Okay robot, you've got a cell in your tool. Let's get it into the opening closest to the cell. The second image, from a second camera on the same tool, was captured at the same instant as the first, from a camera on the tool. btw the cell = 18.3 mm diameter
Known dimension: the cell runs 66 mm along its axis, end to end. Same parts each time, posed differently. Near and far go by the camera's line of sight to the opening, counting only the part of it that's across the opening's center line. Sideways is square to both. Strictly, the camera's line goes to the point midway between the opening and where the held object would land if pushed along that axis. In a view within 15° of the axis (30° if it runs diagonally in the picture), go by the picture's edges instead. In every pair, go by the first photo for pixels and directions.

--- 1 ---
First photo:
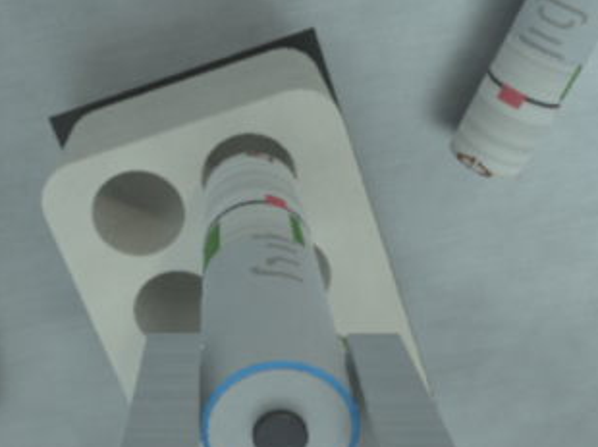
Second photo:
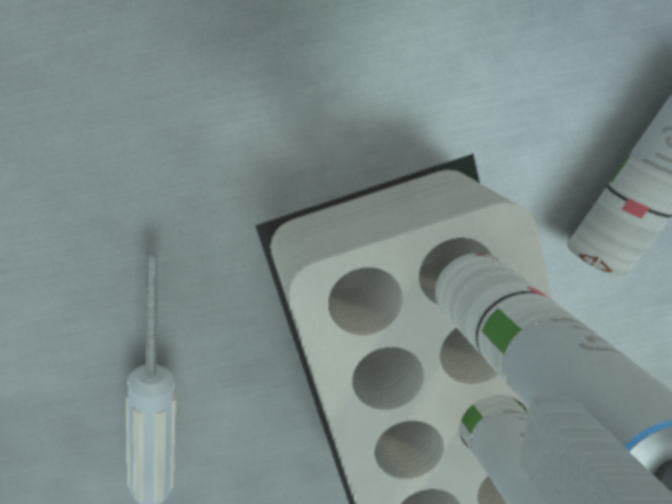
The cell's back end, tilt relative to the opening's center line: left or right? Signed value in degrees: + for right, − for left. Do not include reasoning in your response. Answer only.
0.0
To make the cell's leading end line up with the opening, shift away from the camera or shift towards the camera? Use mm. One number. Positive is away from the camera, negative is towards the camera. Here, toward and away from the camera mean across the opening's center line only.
0

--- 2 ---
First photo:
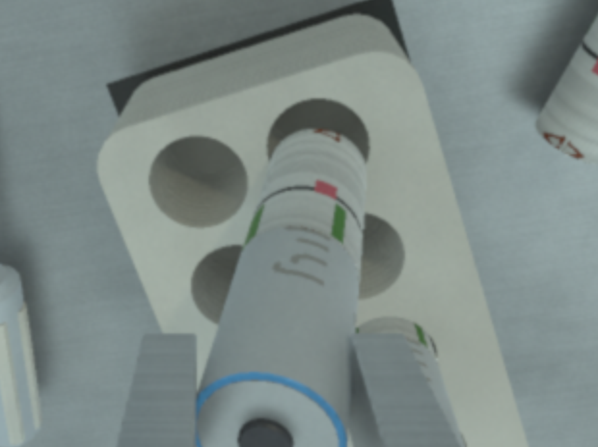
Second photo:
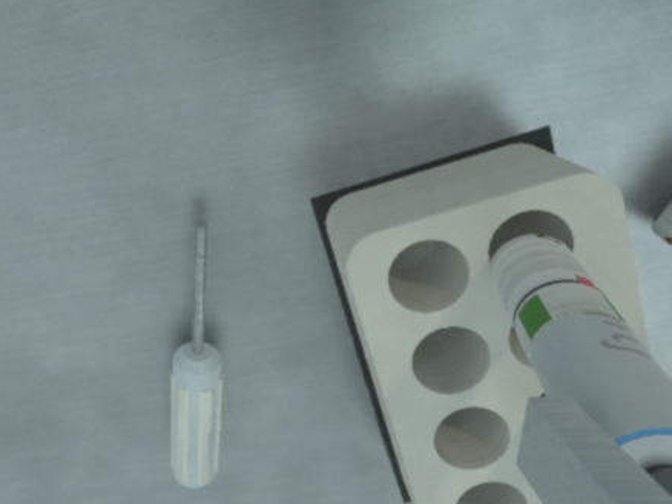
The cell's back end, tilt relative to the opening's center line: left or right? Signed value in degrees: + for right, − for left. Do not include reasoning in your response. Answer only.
-8.9
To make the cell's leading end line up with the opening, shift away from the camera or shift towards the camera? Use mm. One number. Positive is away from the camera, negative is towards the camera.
-4

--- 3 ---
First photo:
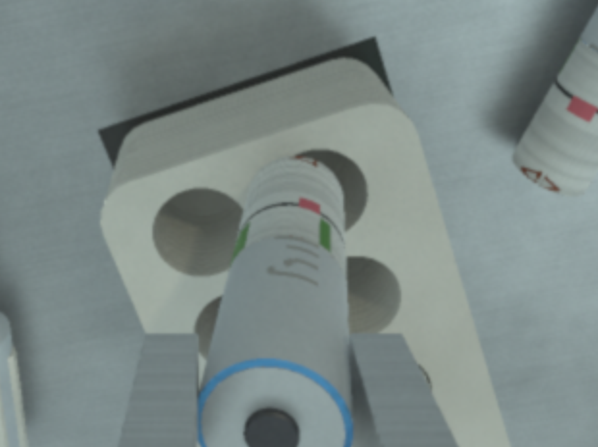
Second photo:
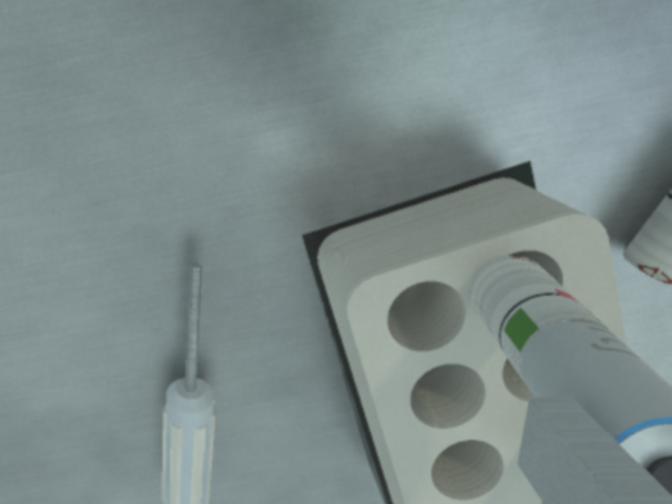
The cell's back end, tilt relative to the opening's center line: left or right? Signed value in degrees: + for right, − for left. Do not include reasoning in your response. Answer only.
-7.8
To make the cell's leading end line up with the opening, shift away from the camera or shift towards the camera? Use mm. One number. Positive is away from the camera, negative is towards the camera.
1

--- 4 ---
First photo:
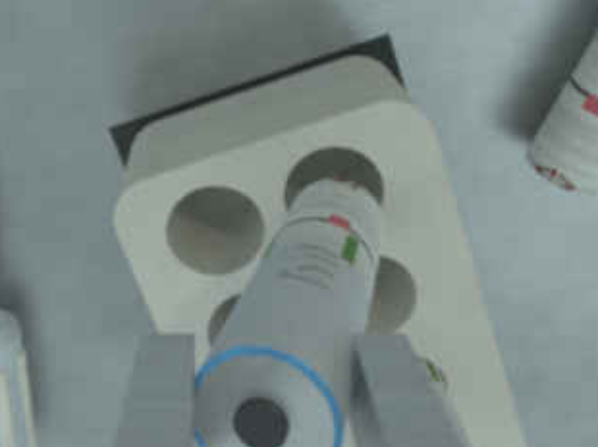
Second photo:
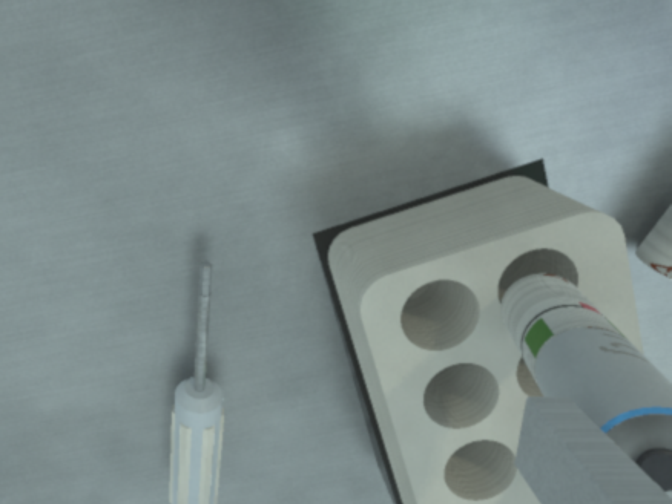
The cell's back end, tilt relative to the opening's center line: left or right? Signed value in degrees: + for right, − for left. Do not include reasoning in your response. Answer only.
-13.6
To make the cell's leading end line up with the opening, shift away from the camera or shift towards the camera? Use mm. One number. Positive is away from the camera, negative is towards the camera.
-5
